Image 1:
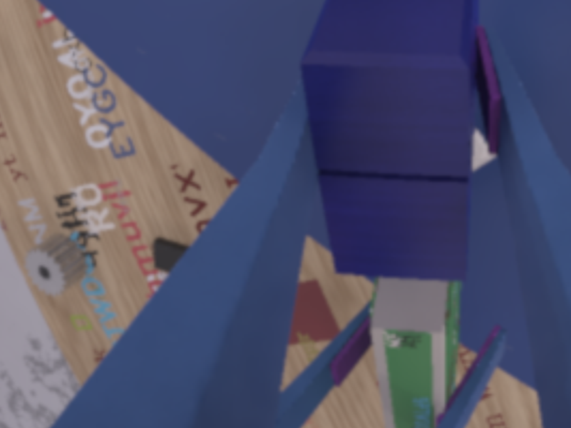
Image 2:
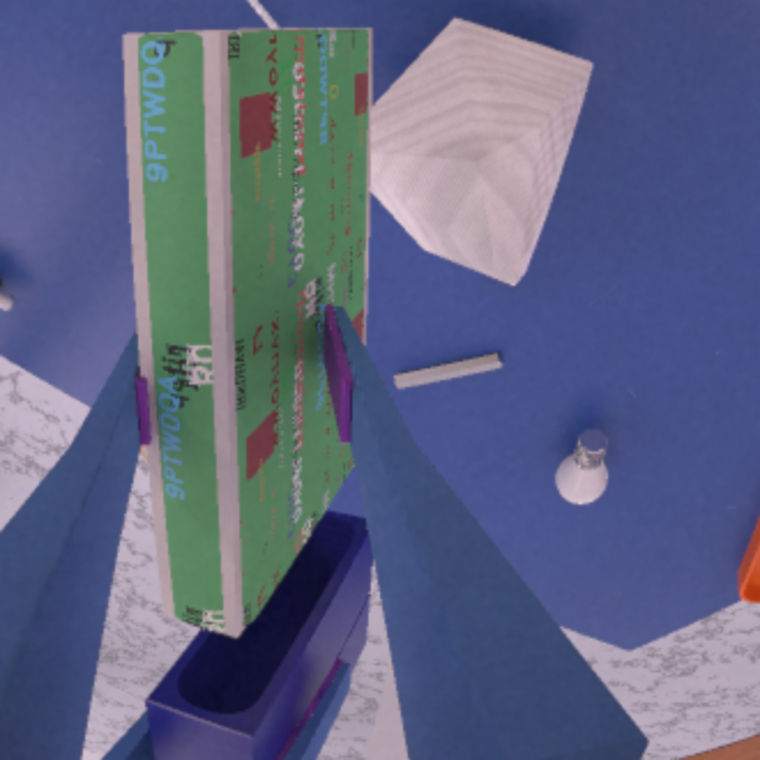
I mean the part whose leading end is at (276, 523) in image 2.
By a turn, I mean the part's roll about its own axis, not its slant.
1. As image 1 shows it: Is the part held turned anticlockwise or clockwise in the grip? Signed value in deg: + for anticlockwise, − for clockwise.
25
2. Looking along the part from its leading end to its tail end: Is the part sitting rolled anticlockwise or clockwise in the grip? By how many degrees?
25° anticlockwise
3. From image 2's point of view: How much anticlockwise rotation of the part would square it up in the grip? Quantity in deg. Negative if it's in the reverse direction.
25
